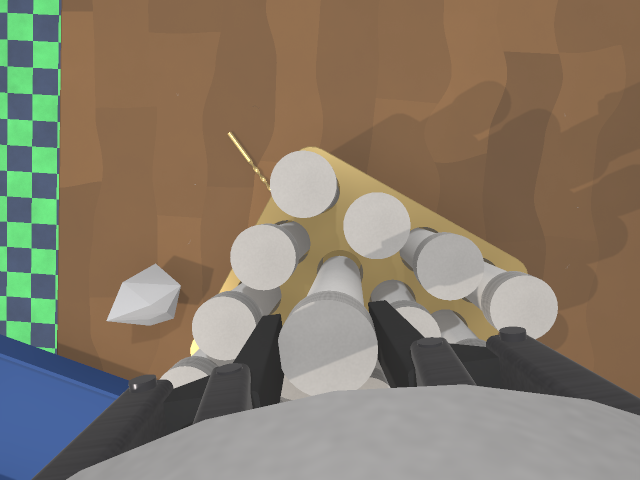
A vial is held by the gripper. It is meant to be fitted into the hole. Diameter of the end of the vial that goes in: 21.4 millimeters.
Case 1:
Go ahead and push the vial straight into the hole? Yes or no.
Yes. It's lined up and straight, so slide it straight in.
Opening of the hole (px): (339, 273)
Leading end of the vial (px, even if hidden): (339, 276)
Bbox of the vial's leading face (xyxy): [321, 257, 357, 294]
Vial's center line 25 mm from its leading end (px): (338, 284)
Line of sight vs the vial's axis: 9 deg
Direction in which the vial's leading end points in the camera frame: [0.04, -0.08, 1.00]
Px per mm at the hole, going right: 1.9

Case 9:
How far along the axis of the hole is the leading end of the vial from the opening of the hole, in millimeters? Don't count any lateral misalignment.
Unclear from nearly end-on: about 0 to 17 mm. A look from the side would settle it.
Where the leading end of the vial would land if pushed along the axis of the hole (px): (339, 273)
